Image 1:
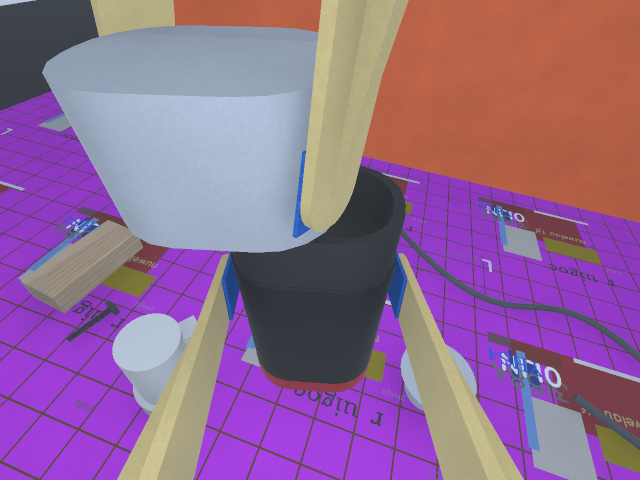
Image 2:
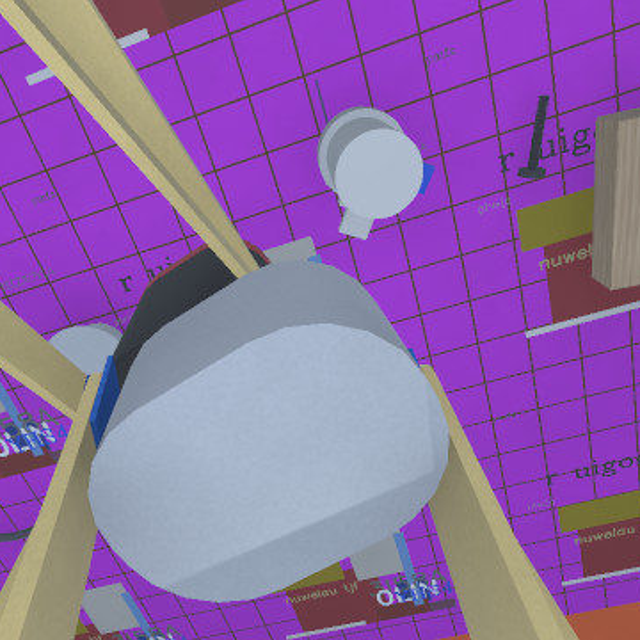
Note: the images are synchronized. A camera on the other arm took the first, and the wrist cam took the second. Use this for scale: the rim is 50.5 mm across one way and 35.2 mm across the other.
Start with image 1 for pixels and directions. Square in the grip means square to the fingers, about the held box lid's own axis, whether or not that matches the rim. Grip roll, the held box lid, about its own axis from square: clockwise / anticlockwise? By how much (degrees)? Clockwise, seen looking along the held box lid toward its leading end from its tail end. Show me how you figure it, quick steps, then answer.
Across its leading end, its midline runs from [134, 190] to [341, 200]
Square in the fingers, that would run from [170, 161] to [322, 238]
So it's rolled about 32° anticlockwise
=> Anticlockwise, 32 degrees
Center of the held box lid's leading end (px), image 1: [236, 195]
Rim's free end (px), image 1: [313, 197]
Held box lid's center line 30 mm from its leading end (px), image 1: [211, 77]
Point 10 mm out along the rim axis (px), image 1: [313, 166]
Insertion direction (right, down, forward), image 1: [0.00, 0.70, 0.71]
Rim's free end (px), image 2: [190, 433]
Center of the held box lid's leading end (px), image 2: [260, 379]
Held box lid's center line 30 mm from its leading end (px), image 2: [266, 461]
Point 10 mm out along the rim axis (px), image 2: [186, 458]
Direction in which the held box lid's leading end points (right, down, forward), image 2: [-0.03, -0.40, 0.92]
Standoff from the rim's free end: 2.5 mm
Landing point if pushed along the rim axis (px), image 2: [259, 374]
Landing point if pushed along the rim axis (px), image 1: [237, 202]
